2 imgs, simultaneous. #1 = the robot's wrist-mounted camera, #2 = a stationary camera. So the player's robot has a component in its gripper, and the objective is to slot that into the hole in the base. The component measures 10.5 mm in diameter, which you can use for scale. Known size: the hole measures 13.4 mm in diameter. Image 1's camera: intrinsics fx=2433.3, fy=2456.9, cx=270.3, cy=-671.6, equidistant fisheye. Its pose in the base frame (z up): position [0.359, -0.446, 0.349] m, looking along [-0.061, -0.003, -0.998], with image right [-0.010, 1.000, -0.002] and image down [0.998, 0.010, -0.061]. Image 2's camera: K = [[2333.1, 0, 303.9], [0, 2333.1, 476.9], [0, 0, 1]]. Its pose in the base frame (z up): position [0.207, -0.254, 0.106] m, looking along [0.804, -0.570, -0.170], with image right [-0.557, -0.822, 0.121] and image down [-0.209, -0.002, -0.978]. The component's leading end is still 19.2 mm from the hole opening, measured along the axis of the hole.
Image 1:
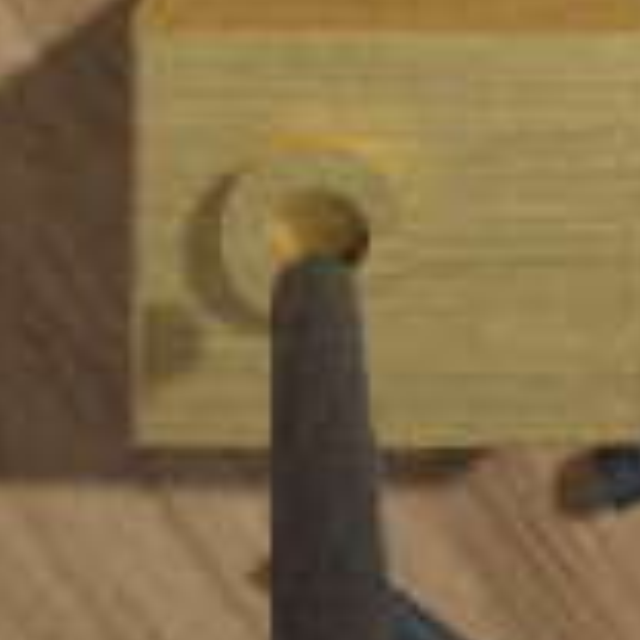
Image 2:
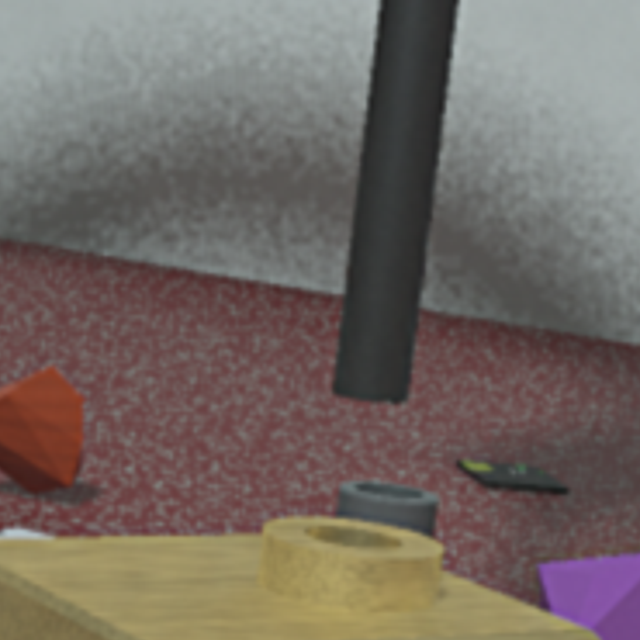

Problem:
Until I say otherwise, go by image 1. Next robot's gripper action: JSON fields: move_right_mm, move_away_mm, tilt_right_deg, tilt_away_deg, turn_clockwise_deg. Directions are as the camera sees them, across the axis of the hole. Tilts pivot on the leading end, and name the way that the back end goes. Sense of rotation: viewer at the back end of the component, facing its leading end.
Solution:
{"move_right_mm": 0.5, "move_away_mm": -0.9, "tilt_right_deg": 0, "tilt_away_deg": 0, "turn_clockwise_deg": 0}
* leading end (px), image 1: (315, 293)
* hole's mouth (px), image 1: (316, 238)
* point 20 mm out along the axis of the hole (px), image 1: (319, 287)
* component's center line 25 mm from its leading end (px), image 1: (319, 365)
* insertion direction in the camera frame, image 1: [0.00, 0.06, 1.00]
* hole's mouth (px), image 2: (353, 537)
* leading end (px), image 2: (369, 396)
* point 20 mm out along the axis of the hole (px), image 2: (372, 392)
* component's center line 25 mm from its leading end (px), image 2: (393, 211)
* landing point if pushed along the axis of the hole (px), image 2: (352, 535)
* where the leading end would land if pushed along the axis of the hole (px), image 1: (313, 245)
